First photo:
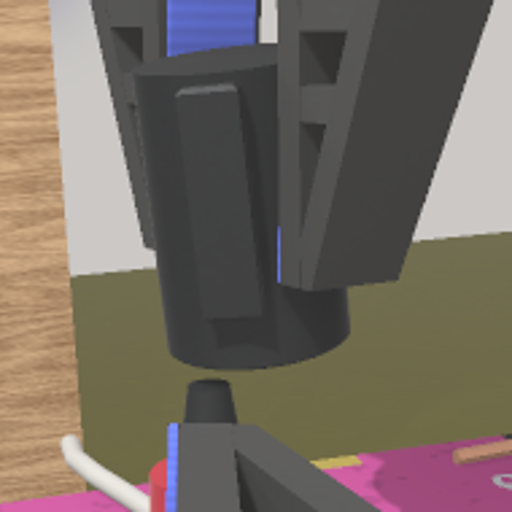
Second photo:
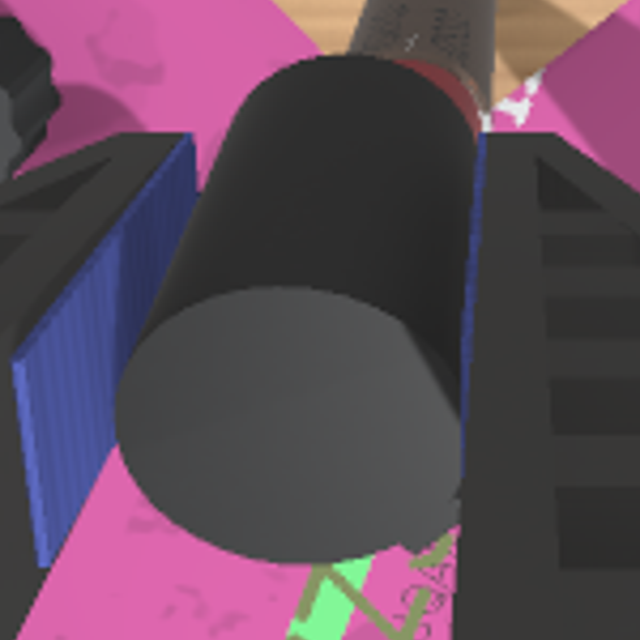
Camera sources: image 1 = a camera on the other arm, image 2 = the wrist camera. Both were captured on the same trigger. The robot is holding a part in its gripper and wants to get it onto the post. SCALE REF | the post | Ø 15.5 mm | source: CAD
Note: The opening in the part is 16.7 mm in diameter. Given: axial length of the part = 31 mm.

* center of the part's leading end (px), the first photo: [259, 339]
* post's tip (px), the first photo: [208, 385]
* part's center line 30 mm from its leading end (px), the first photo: [229, 69]
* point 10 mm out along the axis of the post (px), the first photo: [204, 295]
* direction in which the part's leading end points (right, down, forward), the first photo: [0.12, 0.93, 0.34]
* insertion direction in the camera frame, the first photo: [0.05, 0.96, 0.29]
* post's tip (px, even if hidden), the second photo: [385, 243]
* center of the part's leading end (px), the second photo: [353, 168]
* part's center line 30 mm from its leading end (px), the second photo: [296, 420]
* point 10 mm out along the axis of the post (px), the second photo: [373, 304]
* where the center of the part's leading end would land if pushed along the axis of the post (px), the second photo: [357, 153]
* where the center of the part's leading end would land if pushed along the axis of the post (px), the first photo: [260, 366]
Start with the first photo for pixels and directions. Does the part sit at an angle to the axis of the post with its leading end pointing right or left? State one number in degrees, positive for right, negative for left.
4
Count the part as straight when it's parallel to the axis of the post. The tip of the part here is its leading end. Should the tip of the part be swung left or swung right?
It should be swung left.
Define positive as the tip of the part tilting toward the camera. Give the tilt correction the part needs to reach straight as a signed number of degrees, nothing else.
3
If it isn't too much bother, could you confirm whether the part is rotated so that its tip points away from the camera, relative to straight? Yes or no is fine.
Yes
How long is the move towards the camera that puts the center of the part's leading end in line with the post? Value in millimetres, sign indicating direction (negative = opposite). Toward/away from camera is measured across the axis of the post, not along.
6
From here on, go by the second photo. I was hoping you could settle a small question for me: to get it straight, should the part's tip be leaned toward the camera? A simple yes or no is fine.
No
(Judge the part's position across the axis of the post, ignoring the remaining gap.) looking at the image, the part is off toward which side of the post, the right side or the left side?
the left side
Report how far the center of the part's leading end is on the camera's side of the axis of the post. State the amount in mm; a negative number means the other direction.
8
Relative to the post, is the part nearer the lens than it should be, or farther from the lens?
Nearer
